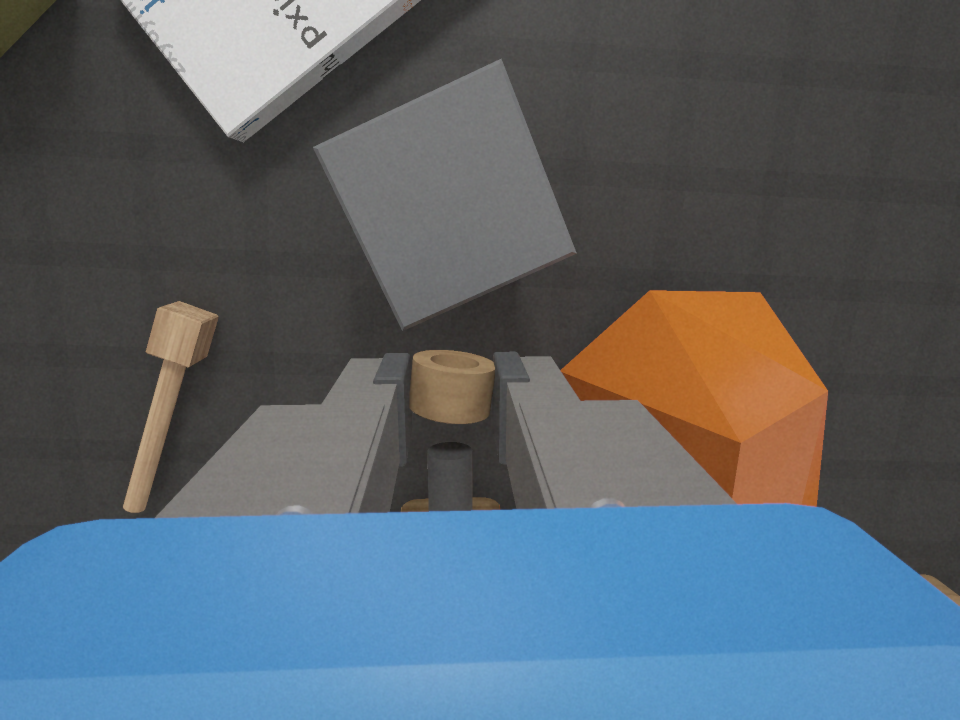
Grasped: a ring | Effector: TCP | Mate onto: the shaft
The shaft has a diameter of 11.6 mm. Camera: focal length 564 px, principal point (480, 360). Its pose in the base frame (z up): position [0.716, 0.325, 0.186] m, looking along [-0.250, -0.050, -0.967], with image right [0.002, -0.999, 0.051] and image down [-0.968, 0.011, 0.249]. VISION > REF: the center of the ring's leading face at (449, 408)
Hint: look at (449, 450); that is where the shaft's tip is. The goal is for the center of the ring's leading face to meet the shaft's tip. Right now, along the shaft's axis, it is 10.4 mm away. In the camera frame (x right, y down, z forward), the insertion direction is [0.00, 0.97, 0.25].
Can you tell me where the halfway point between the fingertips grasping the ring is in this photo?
(452, 391)
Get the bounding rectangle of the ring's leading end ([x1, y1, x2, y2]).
[408, 394, 489, 424]
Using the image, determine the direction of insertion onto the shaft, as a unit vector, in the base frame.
[-1.00, 0.00, 0.00]
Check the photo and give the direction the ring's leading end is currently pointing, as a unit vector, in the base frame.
[-0.99, 0.12, -0.01]
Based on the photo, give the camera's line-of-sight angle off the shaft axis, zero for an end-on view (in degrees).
66
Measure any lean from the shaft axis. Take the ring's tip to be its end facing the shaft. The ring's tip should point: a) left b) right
b
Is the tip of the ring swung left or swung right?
It's swung left.
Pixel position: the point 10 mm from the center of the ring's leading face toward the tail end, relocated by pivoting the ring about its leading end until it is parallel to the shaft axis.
(448, 371)
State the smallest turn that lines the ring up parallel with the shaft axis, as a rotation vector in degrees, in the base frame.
[0, 1, 7]
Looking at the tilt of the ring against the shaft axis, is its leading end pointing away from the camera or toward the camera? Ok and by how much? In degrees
1° away
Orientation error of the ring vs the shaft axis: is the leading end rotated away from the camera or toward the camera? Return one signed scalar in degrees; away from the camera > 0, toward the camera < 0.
1
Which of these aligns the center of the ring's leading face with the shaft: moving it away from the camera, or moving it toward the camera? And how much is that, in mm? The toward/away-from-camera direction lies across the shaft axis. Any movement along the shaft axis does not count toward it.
2.8 mm toward
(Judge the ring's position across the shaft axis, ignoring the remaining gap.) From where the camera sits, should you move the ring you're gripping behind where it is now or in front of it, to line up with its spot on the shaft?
In front
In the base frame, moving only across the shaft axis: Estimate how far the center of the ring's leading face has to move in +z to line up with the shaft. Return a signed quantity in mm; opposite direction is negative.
2.8
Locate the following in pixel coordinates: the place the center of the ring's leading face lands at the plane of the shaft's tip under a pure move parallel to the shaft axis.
(449, 446)
